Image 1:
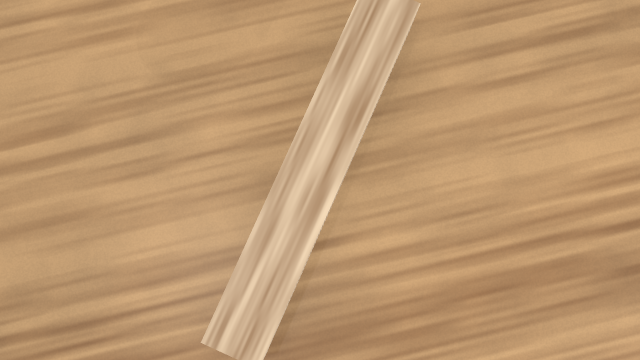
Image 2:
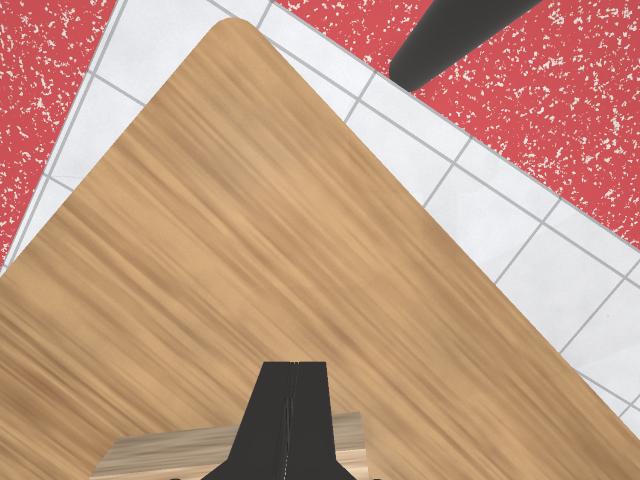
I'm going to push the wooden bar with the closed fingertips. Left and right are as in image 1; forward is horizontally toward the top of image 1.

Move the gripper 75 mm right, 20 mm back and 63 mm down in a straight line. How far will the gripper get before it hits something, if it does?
About 76 mm
